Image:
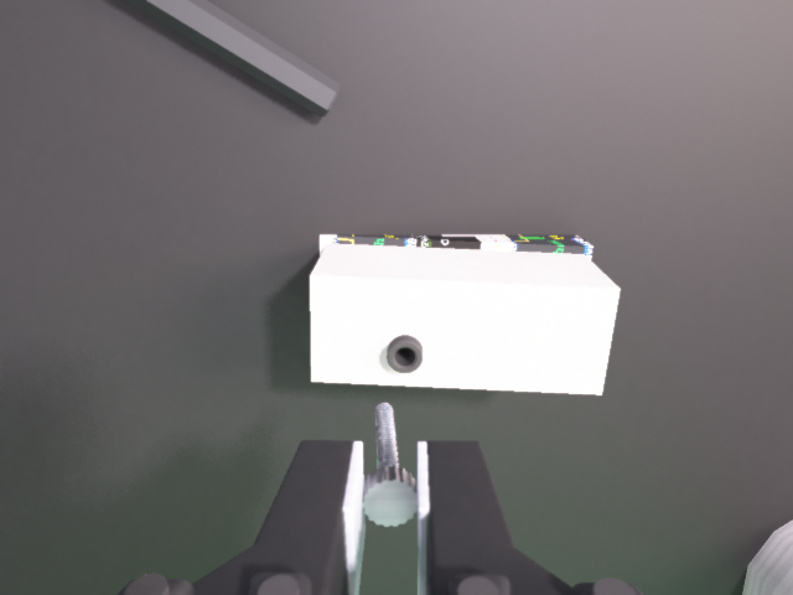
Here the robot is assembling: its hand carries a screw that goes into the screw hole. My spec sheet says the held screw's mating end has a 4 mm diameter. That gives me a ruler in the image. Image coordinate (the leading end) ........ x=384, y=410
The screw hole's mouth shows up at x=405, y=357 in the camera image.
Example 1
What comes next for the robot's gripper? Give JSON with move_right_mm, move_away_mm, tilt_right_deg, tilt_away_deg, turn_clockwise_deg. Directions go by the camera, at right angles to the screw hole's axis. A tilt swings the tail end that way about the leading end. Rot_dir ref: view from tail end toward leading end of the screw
{"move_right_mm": 4.3, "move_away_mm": 1.0, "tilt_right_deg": -5, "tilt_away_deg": 0, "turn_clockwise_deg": 0}
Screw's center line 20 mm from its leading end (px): x=388, y=465
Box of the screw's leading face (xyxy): [375, 402, 392, 418]
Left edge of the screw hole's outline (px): x=394, y=357
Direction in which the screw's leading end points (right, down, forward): [-0.06, -0.33, 0.94]
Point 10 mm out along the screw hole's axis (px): x=404, y=375
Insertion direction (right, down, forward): [0.03, -0.33, 0.94]
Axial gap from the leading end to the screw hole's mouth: 29.5 mm
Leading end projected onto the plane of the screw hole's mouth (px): x=389, y=353
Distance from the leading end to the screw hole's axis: 4.4 mm
